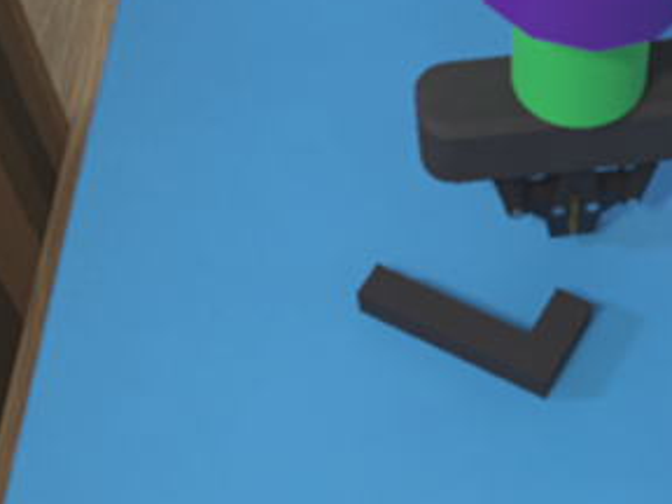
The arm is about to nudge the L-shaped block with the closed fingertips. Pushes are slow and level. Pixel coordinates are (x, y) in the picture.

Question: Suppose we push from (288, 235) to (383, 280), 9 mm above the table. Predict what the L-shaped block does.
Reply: It slides along with almost no turn.
